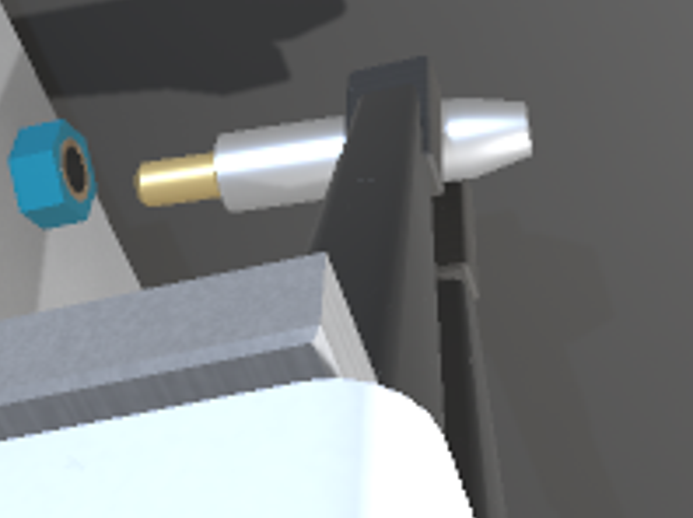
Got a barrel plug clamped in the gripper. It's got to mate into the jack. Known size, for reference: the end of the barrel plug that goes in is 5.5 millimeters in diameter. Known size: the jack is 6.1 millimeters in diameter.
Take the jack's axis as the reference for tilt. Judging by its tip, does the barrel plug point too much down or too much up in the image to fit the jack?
up

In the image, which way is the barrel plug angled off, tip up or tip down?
Tip up

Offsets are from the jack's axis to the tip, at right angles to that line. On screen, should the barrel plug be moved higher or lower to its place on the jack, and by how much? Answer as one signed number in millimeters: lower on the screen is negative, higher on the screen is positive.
+3.7 mm

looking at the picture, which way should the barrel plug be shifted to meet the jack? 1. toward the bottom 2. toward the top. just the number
2
